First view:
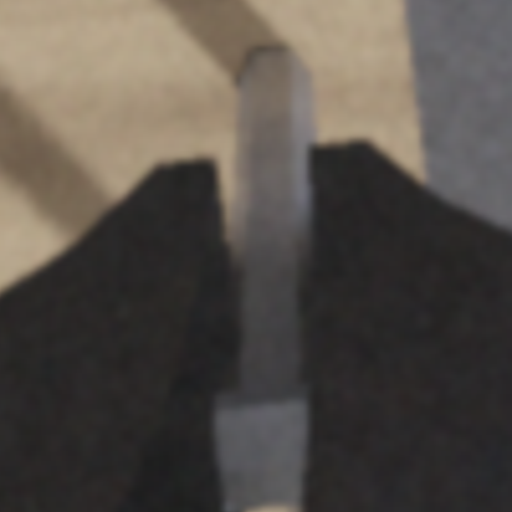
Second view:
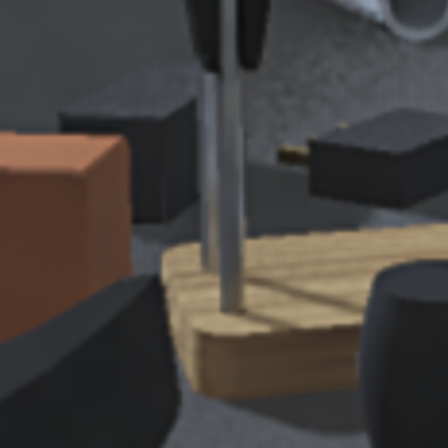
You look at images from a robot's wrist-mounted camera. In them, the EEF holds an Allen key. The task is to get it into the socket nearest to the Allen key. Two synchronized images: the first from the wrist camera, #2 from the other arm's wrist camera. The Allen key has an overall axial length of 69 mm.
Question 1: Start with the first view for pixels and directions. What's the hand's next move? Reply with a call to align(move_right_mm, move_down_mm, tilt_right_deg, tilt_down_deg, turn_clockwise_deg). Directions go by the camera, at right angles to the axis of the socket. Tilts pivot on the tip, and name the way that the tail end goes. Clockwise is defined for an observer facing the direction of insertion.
align(-0.1, 0.0, 0, 0, 0)
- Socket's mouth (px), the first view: (273, 80)
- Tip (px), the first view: (275, 80)
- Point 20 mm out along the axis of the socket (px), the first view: (273, 156)
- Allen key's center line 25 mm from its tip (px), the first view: (275, 178)
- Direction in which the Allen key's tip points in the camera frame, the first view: [0.05, -0.11, 0.99]
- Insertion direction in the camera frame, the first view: [0.05, -0.11, 0.99]
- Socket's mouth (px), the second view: (234, 310)
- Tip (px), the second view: (233, 310)
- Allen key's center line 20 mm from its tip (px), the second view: (230, 191)
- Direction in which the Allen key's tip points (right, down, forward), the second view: [0.00, 0.98, 0.19]
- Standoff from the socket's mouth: 0 mm
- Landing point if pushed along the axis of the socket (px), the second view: (233, 311)
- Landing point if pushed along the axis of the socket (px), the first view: (275, 79)
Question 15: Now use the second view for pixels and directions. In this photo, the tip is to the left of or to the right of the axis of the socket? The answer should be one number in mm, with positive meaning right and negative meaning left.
0
